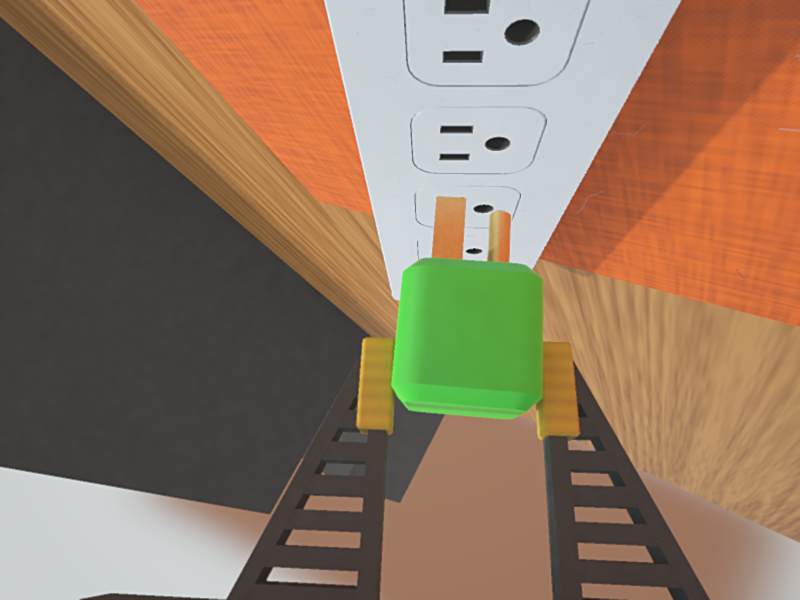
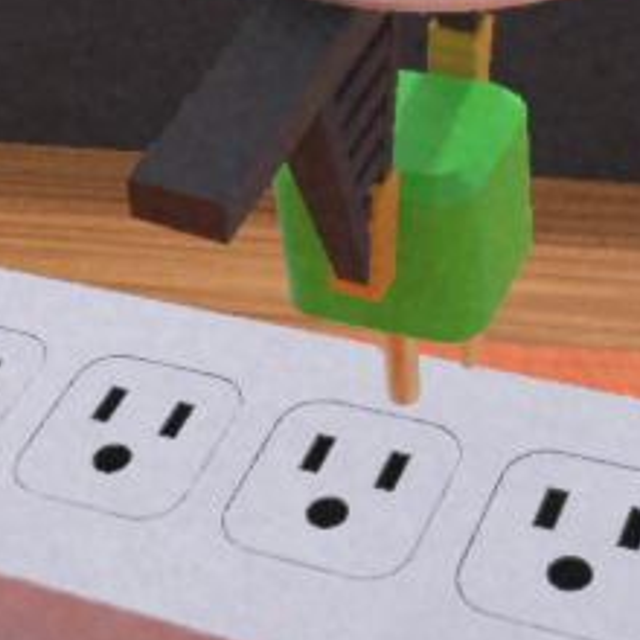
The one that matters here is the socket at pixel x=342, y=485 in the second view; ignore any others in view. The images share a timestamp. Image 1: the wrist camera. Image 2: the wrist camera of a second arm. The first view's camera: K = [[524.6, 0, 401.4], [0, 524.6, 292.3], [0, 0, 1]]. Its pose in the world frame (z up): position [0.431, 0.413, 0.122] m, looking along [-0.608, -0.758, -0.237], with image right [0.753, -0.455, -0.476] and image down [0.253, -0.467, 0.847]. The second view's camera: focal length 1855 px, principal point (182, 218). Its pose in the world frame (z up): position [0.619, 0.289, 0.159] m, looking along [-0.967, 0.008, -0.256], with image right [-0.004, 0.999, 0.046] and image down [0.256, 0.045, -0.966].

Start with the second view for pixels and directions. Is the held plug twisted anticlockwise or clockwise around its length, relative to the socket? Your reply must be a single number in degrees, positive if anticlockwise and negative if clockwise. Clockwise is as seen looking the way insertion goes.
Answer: 0
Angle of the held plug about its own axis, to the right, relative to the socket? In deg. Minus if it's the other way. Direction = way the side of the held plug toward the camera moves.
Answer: 0
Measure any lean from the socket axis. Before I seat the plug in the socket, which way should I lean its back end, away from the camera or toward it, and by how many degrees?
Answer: Toward the camera, by 3 degrees.
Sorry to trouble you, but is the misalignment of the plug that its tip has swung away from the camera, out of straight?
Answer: No
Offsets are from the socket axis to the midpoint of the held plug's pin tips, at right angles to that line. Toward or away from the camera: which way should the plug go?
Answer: Away from the camera
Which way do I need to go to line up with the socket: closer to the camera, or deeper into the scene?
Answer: Deeper into the scene.
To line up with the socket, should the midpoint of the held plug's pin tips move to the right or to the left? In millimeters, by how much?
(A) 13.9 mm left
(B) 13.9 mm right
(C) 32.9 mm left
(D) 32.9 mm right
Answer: A
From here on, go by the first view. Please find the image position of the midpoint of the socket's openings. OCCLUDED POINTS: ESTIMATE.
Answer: (475, 143)
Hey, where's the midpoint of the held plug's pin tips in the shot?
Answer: (473, 212)
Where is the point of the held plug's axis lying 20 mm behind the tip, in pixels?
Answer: (468, 298)
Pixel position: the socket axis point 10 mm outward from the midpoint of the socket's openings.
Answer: (475, 177)
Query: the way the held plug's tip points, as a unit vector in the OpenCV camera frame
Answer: [0.09, -0.95, 0.29]
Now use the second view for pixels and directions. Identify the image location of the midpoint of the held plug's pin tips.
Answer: (419, 370)
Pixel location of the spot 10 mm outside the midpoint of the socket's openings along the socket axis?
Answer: (334, 439)
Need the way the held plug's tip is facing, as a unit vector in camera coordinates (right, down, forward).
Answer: [0.14, 0.81, 0.58]
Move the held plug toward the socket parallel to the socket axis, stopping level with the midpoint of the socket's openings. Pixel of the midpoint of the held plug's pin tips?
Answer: (435, 499)
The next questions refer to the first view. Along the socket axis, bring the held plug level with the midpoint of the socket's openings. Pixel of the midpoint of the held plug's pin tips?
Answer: (472, 108)
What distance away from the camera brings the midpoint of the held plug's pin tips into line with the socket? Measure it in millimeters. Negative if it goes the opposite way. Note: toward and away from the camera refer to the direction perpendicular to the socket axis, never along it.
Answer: +14.9
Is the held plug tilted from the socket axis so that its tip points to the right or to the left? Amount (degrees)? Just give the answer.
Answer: 3° right
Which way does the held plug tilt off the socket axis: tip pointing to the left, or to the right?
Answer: right
